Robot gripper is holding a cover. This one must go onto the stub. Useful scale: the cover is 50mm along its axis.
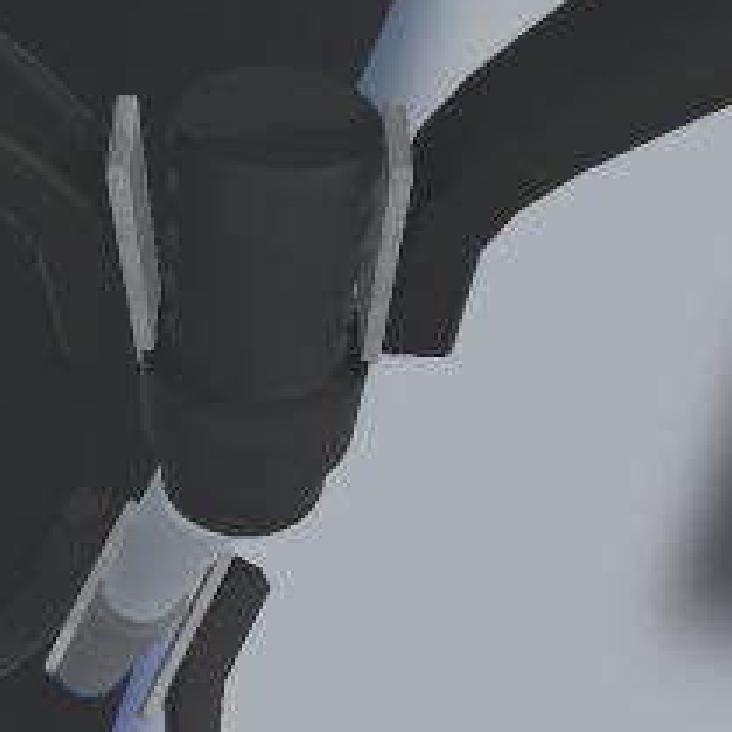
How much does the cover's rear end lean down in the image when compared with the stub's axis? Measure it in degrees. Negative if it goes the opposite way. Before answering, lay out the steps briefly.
Leading end at (242, 472)
50 mm back along its center line: (279, 116)
If it were straight, that would be at (409, 267)
The difference has a component of 153.9 px up in the image
At about 9.72 px/mm, that's 153.9 / 9.72 = 15.8 mm
Its rear end leans asin(15.8 / 50) = 18° that way, so its leading end points down in the image
Answer: -18

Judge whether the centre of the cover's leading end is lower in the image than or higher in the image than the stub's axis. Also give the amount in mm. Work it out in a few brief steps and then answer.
Leading end at (242, 472), stub at (214, 480)
Gap along the axis ≈ 10.6 mm
Pushed straight on, it lands at (221, 499)
Its miss has a component of 18.1 px down in the image
Scale that way ≈ 7.25 px/mm
Offset = 18.1 / 7.25 = 2.5 mm
Answer: Lower, 2.5 mm

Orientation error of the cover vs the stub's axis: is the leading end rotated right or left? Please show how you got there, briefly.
Leading end at (242, 472)
50 mm back along its center line: (279, 116)
If it were straight, that would be at (409, 267)
The difference has a component of 111.0 px left
At about 12.05 px/mm, that's 111.0 / 12.05 = 9.2 mm
Its rear end leans asin(9.2 / 50) = 11° that way, so its leading end points right
Answer: Right

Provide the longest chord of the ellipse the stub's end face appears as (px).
79 px

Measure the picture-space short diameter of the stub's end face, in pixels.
72 px

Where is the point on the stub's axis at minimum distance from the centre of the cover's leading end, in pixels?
(234, 452)
